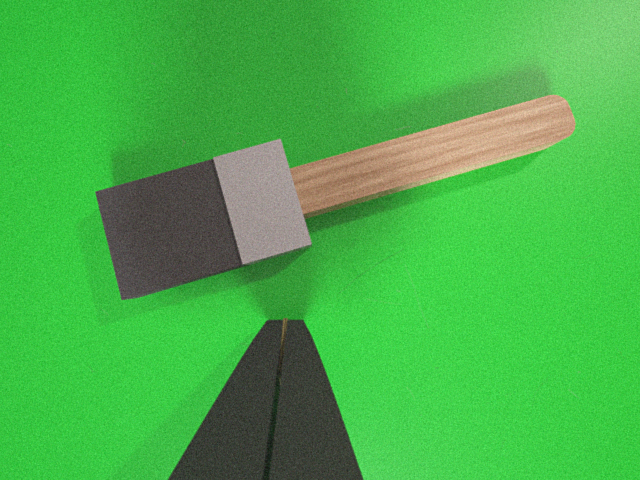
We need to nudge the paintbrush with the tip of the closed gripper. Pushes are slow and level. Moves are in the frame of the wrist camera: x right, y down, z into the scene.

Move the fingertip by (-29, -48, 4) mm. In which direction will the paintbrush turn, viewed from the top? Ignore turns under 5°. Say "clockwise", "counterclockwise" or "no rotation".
clockwise
